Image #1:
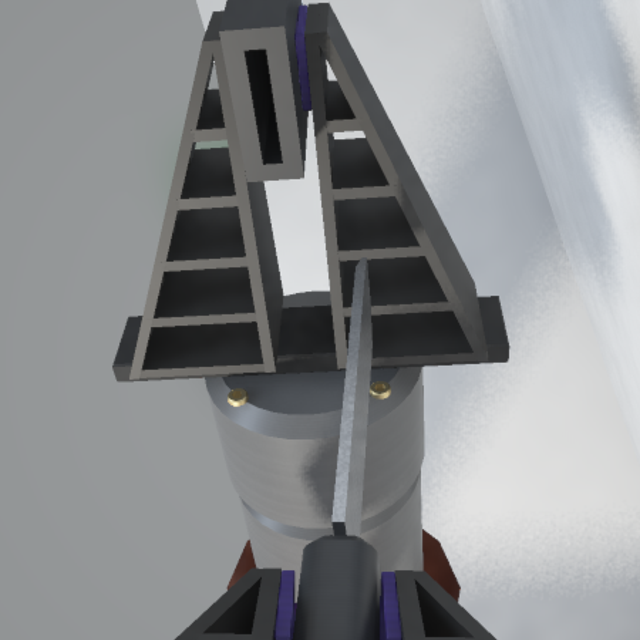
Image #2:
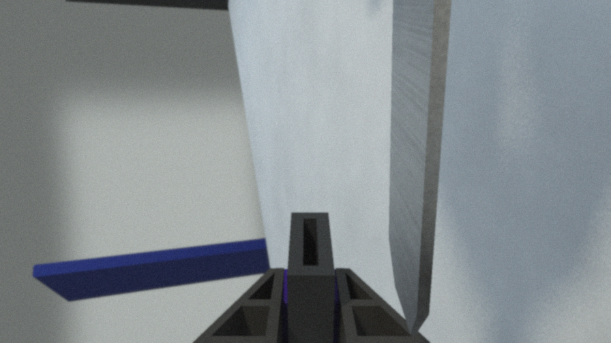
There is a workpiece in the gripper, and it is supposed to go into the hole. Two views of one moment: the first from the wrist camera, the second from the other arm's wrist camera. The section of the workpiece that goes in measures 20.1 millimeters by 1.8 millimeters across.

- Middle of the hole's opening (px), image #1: (264, 109)
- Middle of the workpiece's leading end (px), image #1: (366, 280)
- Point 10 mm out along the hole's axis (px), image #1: (260, 139)
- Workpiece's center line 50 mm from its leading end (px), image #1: (350, 488)
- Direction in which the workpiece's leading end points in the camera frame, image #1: [0.07, -0.71, 0.70]
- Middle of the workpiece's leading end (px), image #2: (404, 308)
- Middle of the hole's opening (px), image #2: (310, 239)
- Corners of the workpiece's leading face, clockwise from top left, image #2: (394, 286), (399, 286), (416, 334), (410, 334)
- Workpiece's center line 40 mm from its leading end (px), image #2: (413, 76)
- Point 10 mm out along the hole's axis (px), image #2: (310, 205)
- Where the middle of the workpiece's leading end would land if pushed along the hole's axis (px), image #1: (365, 256)
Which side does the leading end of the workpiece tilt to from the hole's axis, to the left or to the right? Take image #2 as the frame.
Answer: Right
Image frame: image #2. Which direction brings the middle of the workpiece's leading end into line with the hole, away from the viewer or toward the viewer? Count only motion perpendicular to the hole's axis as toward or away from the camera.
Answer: Away
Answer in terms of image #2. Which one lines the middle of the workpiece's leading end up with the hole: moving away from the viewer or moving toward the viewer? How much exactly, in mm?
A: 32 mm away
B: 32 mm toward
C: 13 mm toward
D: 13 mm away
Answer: A
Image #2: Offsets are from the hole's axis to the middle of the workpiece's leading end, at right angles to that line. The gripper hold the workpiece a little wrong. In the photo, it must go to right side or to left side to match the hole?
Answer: Left side
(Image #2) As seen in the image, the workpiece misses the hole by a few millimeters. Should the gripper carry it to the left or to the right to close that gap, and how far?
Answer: To the left, 20 mm
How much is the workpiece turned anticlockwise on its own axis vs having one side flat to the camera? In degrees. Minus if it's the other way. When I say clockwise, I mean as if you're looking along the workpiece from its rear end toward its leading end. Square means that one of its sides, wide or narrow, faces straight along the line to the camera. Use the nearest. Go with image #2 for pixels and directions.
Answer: 15
